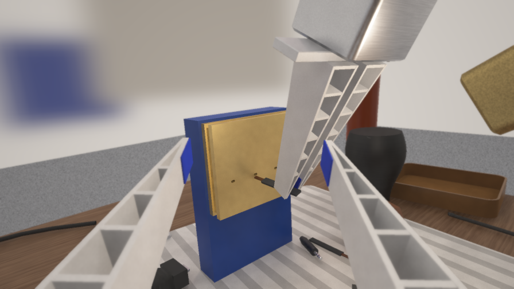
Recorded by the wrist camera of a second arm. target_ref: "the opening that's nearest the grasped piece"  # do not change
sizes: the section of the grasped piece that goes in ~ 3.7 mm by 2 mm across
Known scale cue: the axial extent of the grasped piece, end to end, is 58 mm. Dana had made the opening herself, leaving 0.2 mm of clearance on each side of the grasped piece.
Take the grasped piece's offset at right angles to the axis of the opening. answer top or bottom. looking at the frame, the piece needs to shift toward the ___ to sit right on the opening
top

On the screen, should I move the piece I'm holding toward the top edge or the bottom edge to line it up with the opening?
top
